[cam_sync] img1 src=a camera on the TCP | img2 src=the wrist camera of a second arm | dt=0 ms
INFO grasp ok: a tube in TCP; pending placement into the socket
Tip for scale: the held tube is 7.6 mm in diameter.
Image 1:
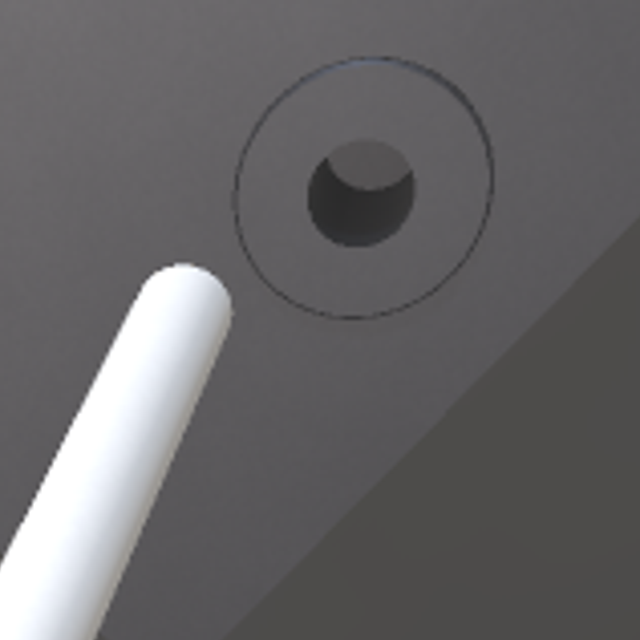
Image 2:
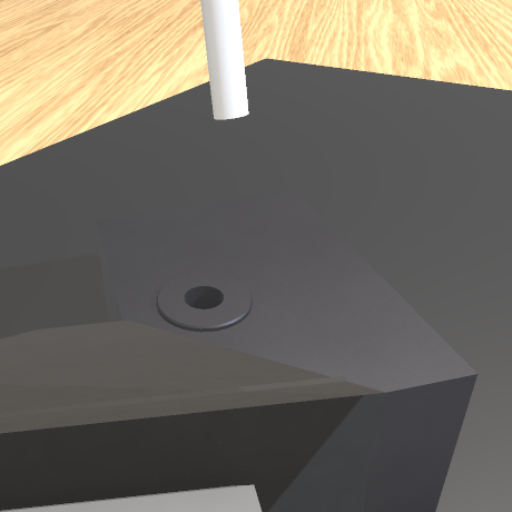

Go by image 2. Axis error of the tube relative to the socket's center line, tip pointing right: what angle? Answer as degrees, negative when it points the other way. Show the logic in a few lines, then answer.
Tip at [231, 115]
20 mm back along its center line: [221, 18]
If it were straight, that would be at [231, 18]
The difference has a component of 10.2 px left
At about 4.96 px/mm, that's 10.2 / 4.96 = 2.1 mm
Its tail end leans asin(2.1 / 20) = 6° that way, so its tip points right
=> 6
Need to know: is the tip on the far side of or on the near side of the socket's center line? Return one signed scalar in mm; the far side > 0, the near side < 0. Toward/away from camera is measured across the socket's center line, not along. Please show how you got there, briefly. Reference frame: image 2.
Image 2: tip at [231, 115], socket at [203, 297]
Image 1: tip at [183, 311], socket at [360, 194]
Let g be the gap along the axis, d the offset away from image 2's camera, and s the offset to the right in image 2
s ≈ 6.7 mm
In image 2 it looks 39.7 mm out along the axis: 0.81 g + 0.58 d - 0.02 s = 39.7
In image 1 it looks -11.2 mm across the axis (right is positive): -0.72 d - 0.7 s = -11.2
Solving: g = 42.7 mm, d = 9.0 mm
=> 9.0
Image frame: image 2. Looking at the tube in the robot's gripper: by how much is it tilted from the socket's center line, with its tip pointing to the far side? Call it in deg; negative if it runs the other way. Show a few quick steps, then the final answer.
If it were straight, the tube would be seen about 71° from end-on
It's seen about 81° from end-on
Its tail end leans 81 - 71 = 10° to the far side, so its tip points to the near side
=> -10
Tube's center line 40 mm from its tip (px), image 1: [57, 579]
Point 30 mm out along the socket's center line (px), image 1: [340, 276]
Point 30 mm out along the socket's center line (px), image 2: [201, 186]
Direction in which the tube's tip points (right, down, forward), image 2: [0.16, 0.91, 0.37]
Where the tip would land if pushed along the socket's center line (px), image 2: [230, 276]
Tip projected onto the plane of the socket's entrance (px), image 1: [239, 190]
